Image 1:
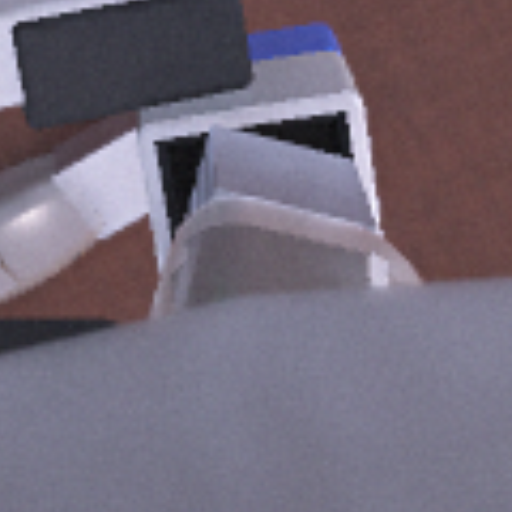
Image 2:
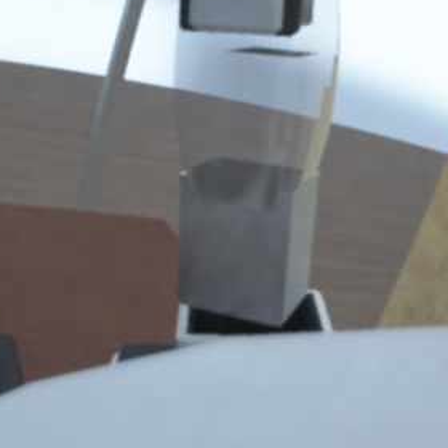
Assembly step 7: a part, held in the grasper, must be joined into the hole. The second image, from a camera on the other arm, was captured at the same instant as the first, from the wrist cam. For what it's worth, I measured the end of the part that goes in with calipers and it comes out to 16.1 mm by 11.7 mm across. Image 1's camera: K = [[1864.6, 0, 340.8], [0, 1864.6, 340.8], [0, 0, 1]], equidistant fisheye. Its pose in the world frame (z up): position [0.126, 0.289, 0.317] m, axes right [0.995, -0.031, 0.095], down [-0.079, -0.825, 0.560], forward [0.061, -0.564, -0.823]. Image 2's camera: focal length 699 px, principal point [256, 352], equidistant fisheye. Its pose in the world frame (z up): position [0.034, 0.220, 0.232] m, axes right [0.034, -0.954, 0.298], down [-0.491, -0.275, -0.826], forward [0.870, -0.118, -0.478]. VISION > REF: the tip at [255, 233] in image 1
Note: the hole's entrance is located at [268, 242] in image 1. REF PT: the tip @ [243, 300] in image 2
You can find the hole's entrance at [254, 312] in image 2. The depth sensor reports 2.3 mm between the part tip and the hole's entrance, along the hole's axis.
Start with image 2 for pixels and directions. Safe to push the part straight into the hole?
No. Roll the part 23.9° counterclockwise, as seen from its tail end. Move the part 1.6 mm right and 1.0 mm away from the camera. Then guide it straight in.
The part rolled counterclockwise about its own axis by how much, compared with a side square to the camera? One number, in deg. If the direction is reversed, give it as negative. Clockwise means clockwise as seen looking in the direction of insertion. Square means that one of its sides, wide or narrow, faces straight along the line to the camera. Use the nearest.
-20.5
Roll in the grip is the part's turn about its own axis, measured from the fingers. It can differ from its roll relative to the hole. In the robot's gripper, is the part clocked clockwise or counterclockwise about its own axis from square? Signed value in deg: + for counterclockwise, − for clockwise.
-13.7
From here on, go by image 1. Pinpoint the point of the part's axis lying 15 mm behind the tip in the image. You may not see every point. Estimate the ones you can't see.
[264, 292]
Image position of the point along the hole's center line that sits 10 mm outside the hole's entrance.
[275, 281]
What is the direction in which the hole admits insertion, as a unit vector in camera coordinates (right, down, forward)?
[-0.08, -0.35, 0.93]
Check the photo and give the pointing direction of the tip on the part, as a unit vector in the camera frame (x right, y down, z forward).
[-0.08, -0.35, 0.93]
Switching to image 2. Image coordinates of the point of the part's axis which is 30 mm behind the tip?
[256, 99]
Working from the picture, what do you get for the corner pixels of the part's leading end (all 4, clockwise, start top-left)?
[181, 304], [212, 277], [303, 297], [279, 327]
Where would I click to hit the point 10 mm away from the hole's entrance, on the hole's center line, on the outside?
[258, 250]
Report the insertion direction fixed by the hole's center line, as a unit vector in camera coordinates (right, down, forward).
[-0.06, 0.87, 0.49]
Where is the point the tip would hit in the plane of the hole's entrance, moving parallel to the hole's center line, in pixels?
[243, 314]
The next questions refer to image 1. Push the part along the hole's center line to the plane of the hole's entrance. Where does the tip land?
[254, 224]
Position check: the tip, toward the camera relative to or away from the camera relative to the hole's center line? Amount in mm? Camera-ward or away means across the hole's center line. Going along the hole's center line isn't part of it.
Toward, 1.7 mm
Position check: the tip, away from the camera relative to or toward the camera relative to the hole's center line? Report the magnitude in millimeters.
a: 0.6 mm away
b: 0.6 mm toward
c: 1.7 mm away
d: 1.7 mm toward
d
